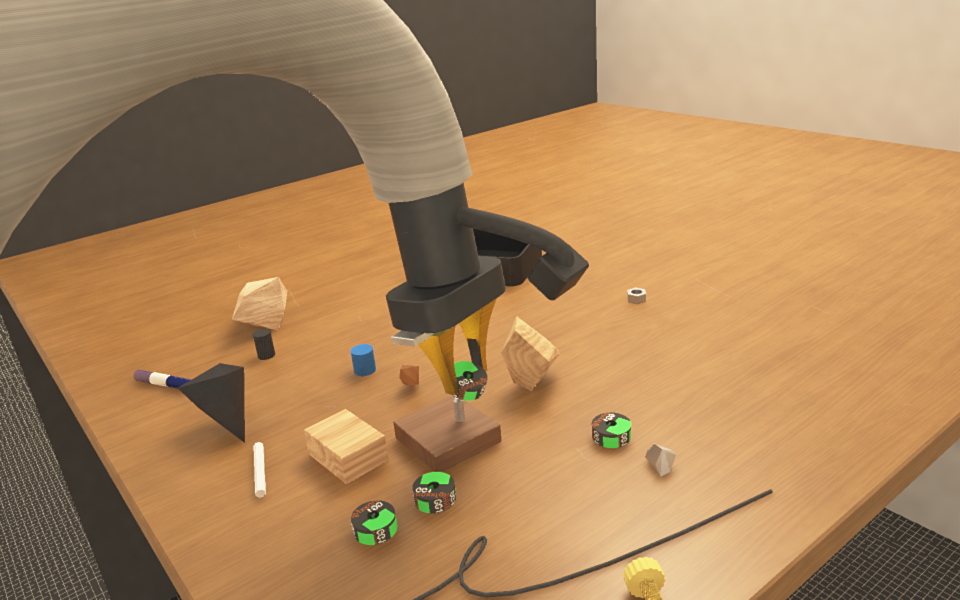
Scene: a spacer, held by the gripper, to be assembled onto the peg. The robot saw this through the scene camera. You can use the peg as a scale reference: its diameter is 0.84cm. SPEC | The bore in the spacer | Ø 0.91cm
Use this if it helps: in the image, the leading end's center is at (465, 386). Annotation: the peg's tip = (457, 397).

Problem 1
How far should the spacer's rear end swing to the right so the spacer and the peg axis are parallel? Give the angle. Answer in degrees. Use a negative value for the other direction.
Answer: -15
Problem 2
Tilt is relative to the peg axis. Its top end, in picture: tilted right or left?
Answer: right
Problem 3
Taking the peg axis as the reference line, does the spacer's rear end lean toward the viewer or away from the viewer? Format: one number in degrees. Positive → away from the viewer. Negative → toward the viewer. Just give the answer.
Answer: -15
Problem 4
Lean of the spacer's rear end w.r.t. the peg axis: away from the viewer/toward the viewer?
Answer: toward
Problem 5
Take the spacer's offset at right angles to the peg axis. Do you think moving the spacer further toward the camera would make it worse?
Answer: Yes
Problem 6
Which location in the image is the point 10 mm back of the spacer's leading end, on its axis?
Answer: (467, 377)
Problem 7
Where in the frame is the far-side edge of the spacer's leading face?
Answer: (464, 372)
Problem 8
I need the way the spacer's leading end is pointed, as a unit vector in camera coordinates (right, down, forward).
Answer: [-0.20, 0.76, 0.61]
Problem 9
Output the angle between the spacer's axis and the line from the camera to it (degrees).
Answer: 46°
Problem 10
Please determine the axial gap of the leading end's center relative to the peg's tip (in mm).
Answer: 13.3 mm
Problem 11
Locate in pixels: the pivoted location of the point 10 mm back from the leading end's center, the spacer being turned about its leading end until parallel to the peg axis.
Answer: (463, 375)
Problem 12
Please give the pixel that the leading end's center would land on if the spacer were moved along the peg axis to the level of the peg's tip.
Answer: (466, 400)
